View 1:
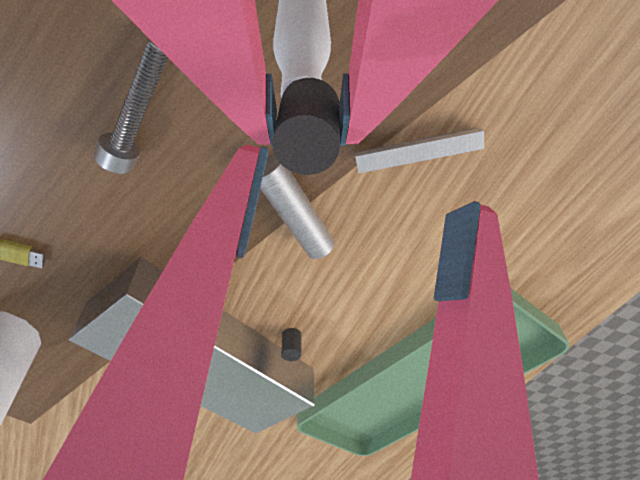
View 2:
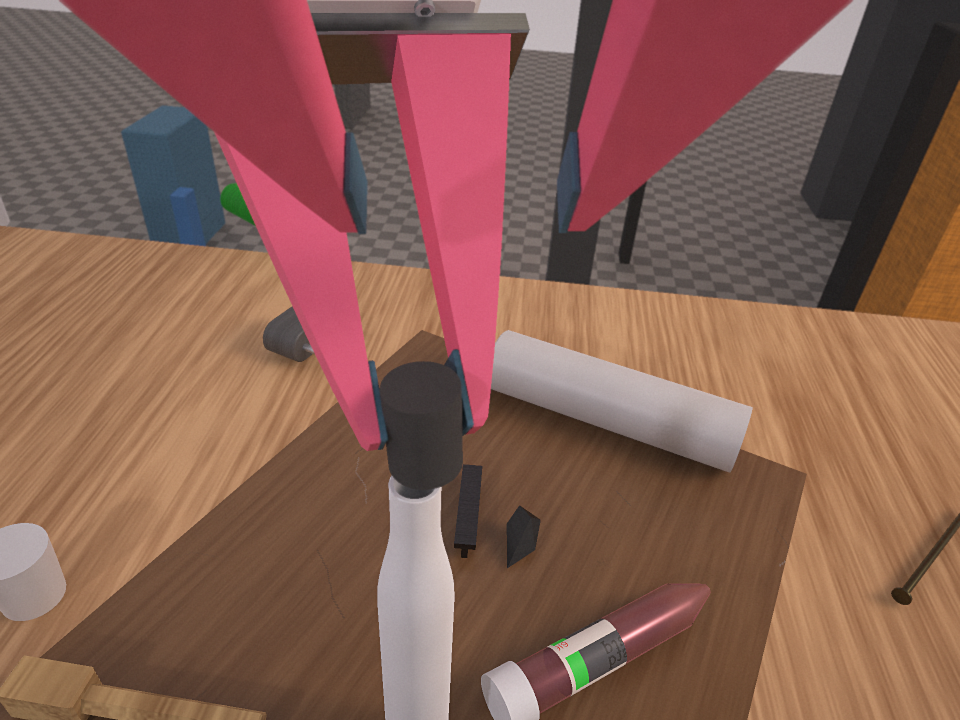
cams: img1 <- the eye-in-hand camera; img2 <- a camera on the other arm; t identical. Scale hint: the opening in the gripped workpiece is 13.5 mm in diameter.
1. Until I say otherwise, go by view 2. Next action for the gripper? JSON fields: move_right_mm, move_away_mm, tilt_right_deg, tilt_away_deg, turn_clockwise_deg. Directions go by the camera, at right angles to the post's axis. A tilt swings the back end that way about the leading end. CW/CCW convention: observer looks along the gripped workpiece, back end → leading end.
{"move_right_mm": -2.4, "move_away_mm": -0.3, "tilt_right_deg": 3, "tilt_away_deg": 1, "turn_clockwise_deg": 0}
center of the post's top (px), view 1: (301, 95)
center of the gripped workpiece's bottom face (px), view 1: (310, 105)
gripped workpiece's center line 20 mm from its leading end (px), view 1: (306, 142)
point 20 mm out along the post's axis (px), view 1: (301, 129)
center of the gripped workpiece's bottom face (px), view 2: (425, 462)
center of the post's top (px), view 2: (415, 482)
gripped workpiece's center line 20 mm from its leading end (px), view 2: (421, 394)
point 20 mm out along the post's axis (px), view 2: (414, 416)
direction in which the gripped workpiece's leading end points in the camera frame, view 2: [0.00, 0.78, 0.62]
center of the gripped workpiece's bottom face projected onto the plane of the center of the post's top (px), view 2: (425, 481)
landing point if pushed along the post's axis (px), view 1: (309, 96)
